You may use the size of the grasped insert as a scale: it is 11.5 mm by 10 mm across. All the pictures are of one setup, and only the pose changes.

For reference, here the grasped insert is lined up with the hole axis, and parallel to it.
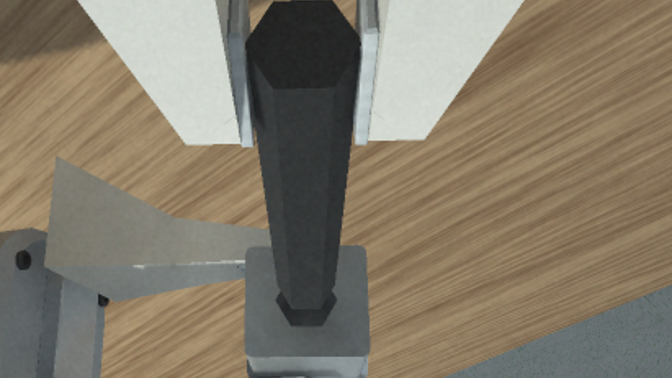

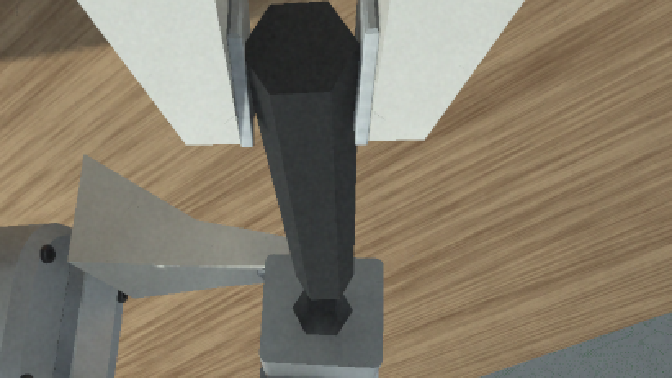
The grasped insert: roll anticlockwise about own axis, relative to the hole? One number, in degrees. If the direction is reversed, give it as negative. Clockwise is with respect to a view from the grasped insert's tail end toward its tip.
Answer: 3
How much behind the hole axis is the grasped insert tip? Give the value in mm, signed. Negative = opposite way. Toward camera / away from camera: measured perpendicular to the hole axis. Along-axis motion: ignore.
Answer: 2.9
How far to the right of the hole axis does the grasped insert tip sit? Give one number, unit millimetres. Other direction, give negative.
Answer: 0.0
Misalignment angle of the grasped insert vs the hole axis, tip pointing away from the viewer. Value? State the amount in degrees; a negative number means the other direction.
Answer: 2
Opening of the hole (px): (322, 309)
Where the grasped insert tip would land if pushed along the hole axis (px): (323, 296)
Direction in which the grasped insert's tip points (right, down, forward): [0.11, 0.30, 0.95]

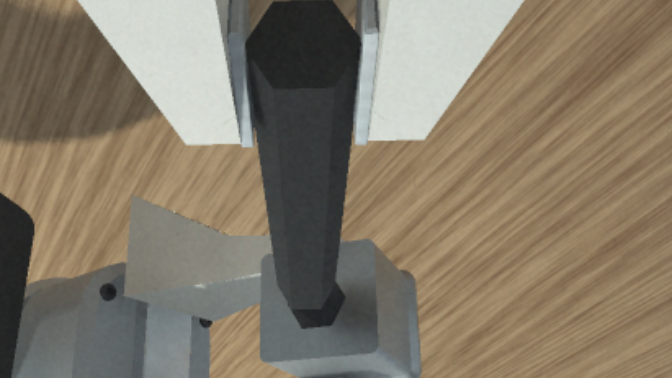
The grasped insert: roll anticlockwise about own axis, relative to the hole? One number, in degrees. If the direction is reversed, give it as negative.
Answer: 0
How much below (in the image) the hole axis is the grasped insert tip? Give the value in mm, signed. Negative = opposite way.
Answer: -0.3
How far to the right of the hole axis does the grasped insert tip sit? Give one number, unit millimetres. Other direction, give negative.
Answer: 1.8
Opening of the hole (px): (316, 300)
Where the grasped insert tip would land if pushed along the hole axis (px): (324, 298)
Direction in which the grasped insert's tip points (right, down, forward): [0.06, 0.33, 0.94]
